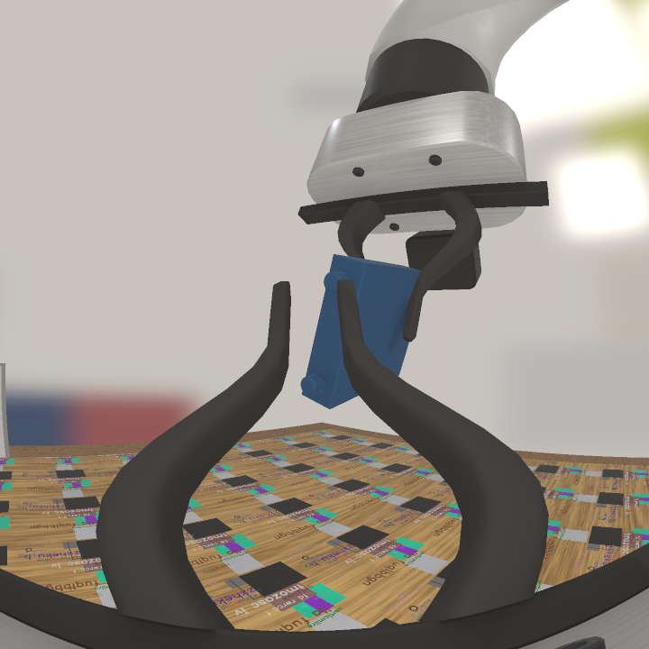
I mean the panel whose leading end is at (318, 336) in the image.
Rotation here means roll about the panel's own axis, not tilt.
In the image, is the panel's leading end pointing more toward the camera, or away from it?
toward
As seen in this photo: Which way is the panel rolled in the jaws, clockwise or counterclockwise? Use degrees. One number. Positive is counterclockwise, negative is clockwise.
-16
